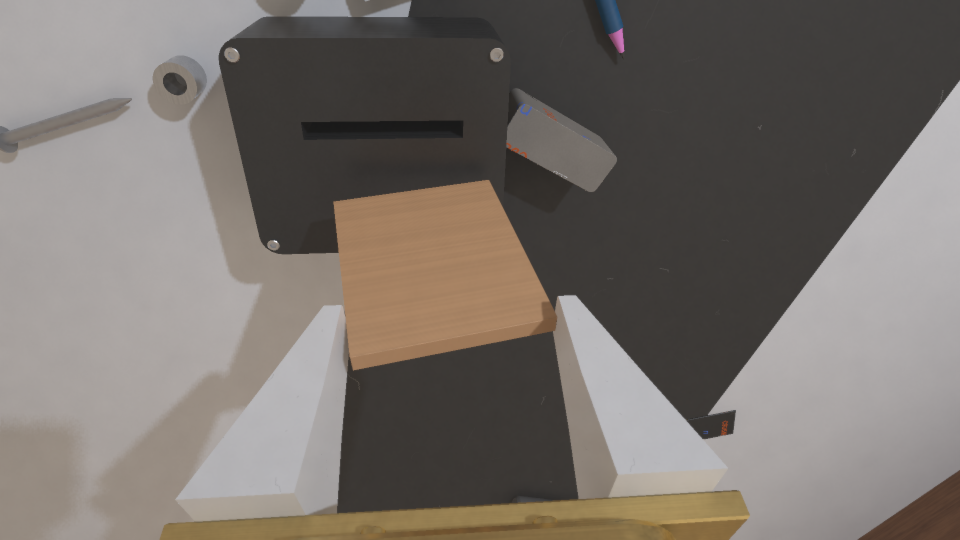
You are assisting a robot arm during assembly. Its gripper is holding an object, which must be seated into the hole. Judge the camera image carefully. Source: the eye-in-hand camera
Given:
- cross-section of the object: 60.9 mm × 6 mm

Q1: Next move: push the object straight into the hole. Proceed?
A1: No. Tilt the object's tail end 10° to the left and 7° toward the viewer, pivoting on its leading end. Twist it 3° clockwise, as seen from its tail end. Shift the object 1.35 cm to the left and 2.05 cm toward the viewer. Then push it straight in.
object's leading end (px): (413, 196)
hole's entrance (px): (383, 130)
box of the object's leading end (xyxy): [333, 179, 488, 214]
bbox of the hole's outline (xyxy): [300, 120, 463, 139]
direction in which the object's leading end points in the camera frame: [-0.24, -0.65, 0.72]
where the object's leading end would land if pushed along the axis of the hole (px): (413, 182)
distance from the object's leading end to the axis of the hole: 2.45 cm
